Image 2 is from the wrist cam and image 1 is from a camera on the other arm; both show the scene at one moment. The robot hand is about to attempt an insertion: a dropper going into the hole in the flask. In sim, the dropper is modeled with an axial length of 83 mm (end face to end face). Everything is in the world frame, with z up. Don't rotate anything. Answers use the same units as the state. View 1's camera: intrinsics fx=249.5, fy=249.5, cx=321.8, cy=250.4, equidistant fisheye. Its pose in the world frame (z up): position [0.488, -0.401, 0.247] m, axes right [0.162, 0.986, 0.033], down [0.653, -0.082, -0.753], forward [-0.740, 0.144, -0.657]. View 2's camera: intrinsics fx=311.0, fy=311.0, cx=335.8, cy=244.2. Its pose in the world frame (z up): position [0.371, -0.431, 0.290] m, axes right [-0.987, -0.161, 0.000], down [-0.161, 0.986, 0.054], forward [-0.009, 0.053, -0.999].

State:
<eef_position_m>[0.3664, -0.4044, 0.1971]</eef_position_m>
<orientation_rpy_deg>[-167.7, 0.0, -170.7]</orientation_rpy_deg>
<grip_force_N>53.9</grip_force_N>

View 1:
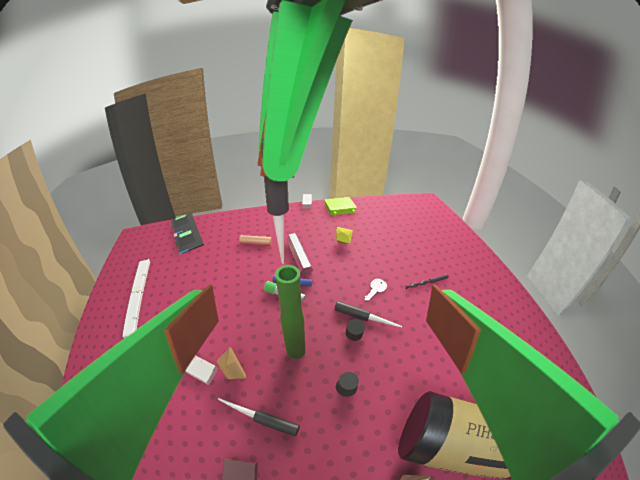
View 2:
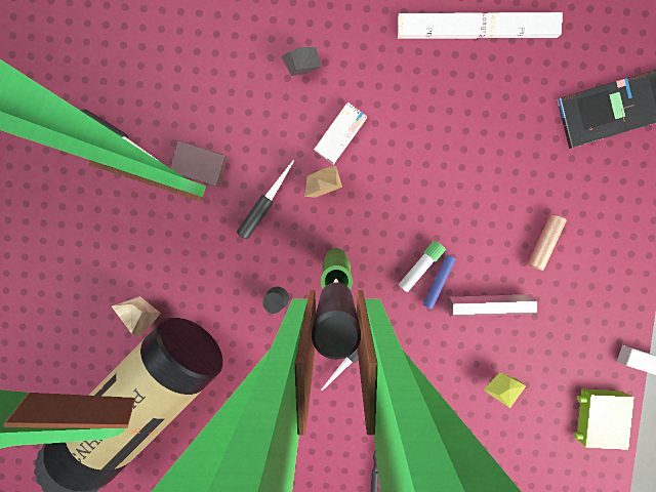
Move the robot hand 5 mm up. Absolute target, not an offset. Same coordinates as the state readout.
[0.3664, -0.4044, 0.2021]

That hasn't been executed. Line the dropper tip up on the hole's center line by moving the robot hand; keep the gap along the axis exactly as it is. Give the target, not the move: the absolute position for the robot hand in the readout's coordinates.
[0.3658, -0.4019, 0.1971]

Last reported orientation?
[-167.7, 0.0, -170.7]
